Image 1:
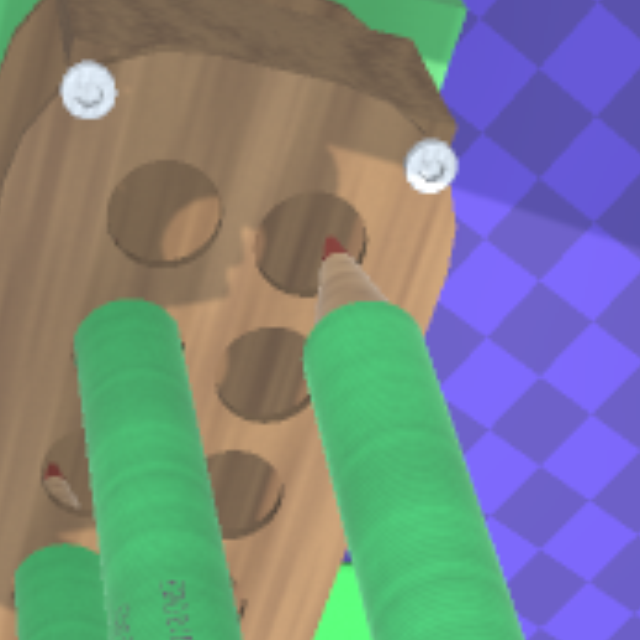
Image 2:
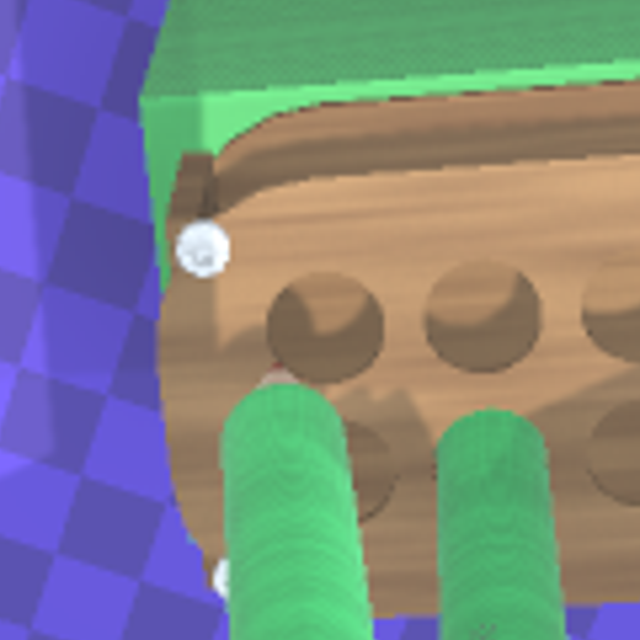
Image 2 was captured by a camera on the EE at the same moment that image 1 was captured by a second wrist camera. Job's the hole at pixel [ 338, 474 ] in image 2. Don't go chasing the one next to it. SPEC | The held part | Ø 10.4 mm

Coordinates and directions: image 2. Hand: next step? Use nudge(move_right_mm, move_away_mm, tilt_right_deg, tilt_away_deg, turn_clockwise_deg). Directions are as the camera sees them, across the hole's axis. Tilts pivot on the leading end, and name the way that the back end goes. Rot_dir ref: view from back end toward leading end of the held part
nudge(6.4, 12.9, -4, 1, 0)
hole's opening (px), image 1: (165,215)
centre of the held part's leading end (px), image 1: (330,241)
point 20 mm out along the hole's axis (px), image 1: (187,318)
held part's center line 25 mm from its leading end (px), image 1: (376,399)
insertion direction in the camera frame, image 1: [-0.13, -0.61, 0.78]
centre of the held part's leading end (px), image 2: (276,368)
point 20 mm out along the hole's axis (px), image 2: (333,561)
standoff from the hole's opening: 7.9 mm
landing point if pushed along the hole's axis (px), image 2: (280,338)
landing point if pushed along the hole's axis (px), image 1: (317,203)
